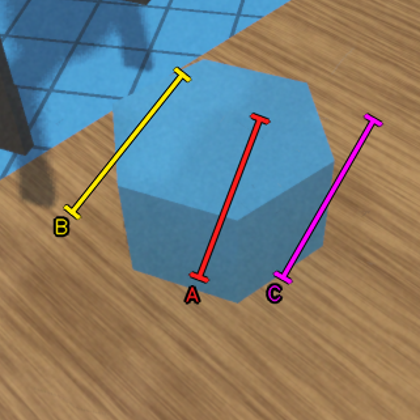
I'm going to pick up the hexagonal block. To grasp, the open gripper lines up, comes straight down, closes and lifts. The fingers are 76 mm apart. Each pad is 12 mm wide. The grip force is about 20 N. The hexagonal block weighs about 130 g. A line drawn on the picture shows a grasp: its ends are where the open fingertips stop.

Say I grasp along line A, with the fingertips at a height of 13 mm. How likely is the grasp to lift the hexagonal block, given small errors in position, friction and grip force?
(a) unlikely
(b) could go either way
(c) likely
c
